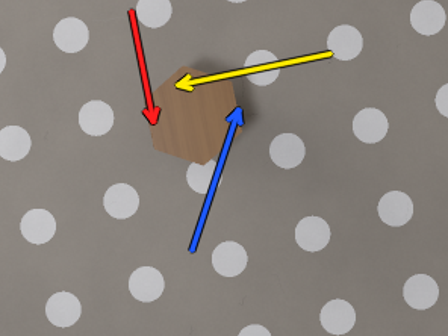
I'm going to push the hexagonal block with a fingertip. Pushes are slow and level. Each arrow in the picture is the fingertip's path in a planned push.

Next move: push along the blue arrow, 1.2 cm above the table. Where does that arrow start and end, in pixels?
From (192, 250) to (238, 110)

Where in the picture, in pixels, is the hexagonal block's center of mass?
(189, 115)

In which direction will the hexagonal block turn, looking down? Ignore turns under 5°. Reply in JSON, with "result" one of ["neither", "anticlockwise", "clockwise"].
{"result": "anticlockwise"}
